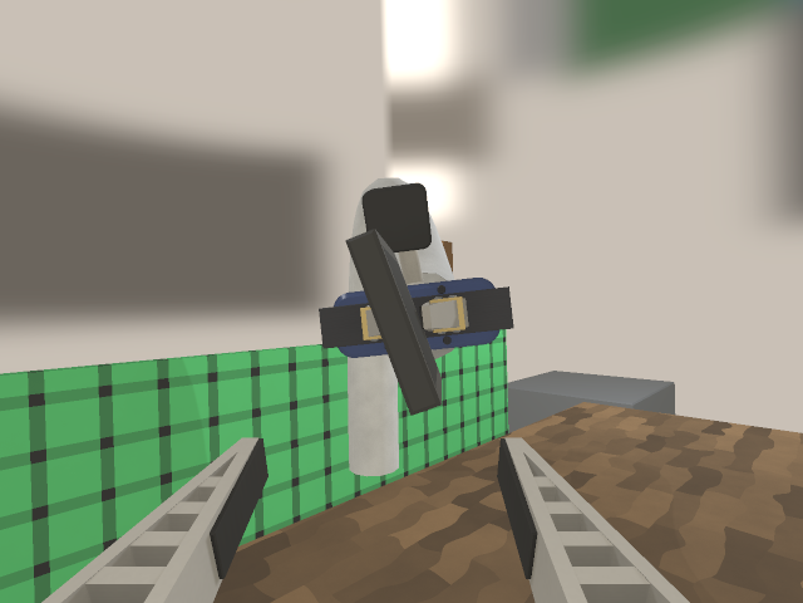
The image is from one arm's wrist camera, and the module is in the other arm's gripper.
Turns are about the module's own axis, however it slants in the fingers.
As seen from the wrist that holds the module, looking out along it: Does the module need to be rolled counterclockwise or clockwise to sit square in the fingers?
Counterclockwise

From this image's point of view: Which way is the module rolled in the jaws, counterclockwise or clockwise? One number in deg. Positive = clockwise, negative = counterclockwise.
-14
